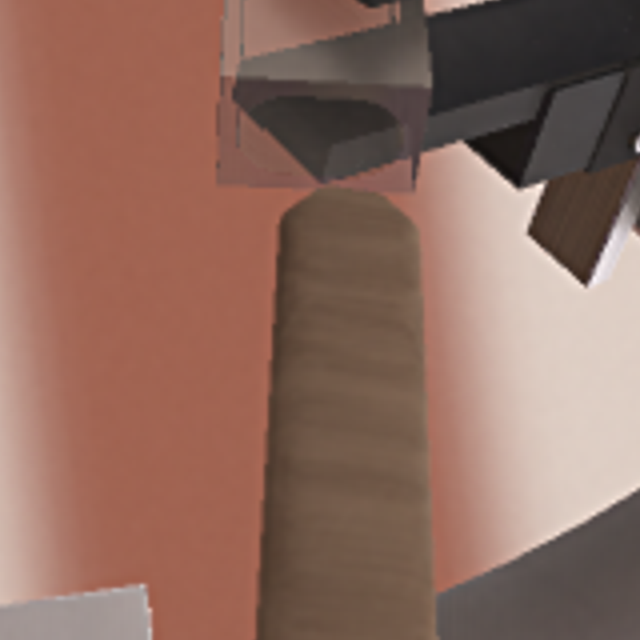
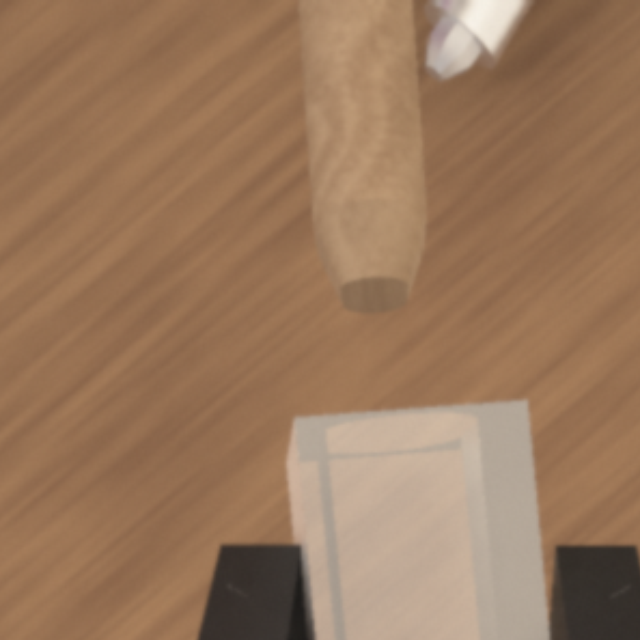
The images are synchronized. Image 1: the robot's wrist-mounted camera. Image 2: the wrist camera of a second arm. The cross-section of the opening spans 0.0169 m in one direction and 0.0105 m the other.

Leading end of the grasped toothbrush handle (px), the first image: [349, 206]
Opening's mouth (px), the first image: [320, 137]
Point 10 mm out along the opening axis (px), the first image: [321, 206]
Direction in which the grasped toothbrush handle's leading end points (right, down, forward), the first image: [0.03, -0.72, 0.69]
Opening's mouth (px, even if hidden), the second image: [393, 435]
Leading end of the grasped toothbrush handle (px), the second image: [374, 295]
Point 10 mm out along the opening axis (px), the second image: [380, 290]
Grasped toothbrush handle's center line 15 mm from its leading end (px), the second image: [359, 73]
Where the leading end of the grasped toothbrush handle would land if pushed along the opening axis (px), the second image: [387, 429]
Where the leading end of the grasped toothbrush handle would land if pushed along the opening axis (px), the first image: [347, 144]

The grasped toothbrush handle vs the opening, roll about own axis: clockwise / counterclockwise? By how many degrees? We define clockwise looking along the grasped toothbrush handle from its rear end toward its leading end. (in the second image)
Clockwise, 5.6°

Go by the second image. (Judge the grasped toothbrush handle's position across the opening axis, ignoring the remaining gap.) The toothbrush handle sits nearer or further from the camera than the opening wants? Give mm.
Nearer, 2.9 mm.

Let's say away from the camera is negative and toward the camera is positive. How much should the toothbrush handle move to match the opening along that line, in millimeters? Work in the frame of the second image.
-2.9 mm

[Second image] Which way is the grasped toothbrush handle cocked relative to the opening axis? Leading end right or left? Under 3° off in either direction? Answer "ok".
ok

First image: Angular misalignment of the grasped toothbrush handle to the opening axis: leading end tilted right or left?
Right

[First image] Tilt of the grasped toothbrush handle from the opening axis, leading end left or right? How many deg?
Right, 1.7°
